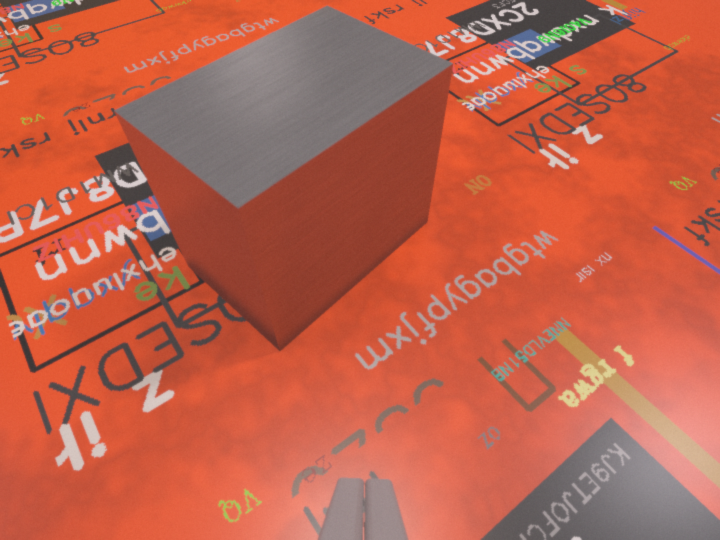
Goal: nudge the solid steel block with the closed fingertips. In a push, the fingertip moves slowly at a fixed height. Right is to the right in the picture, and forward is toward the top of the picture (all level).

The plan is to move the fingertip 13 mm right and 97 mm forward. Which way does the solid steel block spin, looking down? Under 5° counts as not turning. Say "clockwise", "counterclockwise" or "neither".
counterclockwise

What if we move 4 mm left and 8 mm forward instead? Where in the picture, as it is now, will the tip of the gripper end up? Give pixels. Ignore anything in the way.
(349, 464)
